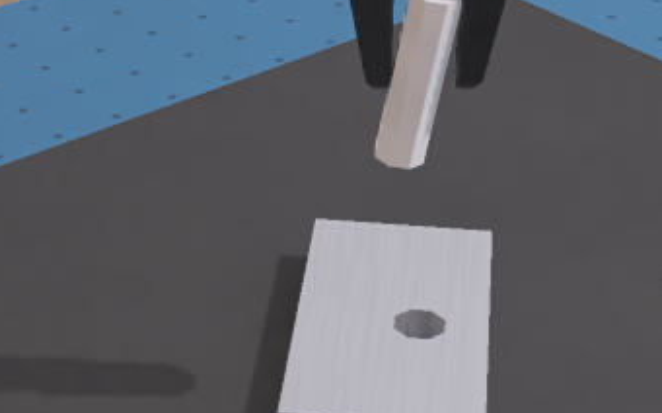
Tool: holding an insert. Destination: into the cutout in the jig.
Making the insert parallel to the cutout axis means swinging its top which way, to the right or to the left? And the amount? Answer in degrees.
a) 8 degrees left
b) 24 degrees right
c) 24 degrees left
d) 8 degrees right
a
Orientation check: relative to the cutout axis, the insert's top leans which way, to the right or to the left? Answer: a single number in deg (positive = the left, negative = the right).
-8
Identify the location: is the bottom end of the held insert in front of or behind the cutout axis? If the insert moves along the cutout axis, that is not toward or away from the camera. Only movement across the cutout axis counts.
In front
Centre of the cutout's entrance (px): (419, 324)
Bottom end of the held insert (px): (398, 155)
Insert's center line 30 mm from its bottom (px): (430, 18)
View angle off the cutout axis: 55 degrees
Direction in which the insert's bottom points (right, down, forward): [-0.07, 0.79, 0.61]
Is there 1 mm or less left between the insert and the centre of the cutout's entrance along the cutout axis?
No
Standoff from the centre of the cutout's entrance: 0.047 m
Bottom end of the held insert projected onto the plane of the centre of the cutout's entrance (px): (384, 346)
